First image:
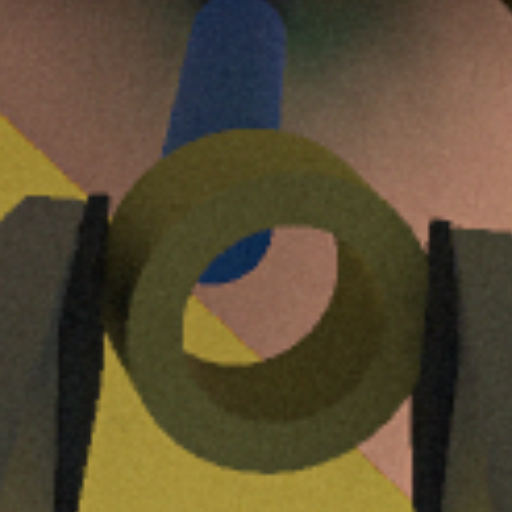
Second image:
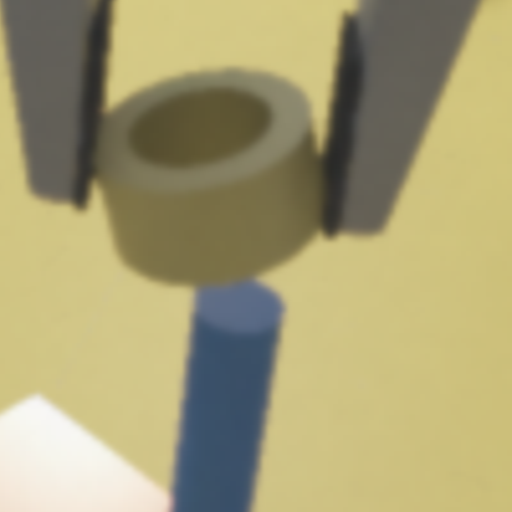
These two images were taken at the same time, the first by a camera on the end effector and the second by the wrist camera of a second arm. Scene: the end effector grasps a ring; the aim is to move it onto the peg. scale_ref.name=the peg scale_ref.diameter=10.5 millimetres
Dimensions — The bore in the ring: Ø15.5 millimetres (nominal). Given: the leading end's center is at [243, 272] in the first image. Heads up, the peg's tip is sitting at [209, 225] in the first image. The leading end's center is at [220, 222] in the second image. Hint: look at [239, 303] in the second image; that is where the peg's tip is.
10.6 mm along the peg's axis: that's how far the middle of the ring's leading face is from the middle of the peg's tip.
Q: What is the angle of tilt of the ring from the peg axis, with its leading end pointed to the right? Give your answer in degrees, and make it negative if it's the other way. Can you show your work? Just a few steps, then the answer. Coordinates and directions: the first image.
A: Leading end at [243, 272]
10 mm back along its center line: [276, 315]
If it were straight, that would be at [239, 317]
The difference has a component of 36.8 px to the right
At about 13.39 px/mm, that's 36.8 / 13.39 = 2.7 mm
Its tail end leans asin(2.7 / 10) = 16° that way, so its leading end points to the left
=> -16
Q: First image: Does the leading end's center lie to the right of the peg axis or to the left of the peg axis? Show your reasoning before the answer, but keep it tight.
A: Leading end at [243, 272], peg at [209, 225]
Gap along the axis ≈ 10.6 mm
Pushed straight on, it lands at [247, 230]
Its miss has a component of 38.6 px to the right
Scale that way ≈ 12.06 px/mm
Offset = 38.6 / 12.06 = 3.2 mm
=> Right
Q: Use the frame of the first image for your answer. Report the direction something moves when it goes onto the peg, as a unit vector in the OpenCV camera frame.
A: [-0.02, -0.31, 0.95]
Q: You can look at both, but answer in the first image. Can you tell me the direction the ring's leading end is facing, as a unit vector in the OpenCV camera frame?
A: [-0.29, -0.30, 0.91]
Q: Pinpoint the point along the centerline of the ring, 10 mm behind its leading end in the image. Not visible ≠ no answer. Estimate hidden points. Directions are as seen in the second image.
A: [203, 145]
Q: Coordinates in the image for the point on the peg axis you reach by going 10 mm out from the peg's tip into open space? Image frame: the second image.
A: [249, 230]
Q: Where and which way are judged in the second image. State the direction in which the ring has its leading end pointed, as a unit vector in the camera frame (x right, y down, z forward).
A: [0.16, 0.85, 0.51]
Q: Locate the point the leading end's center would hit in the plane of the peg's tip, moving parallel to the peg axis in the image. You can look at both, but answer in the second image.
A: [210, 300]
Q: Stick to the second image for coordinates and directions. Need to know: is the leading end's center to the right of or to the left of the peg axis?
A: Left
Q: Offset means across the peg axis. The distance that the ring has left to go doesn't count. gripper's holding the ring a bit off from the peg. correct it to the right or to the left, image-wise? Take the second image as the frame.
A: to the right
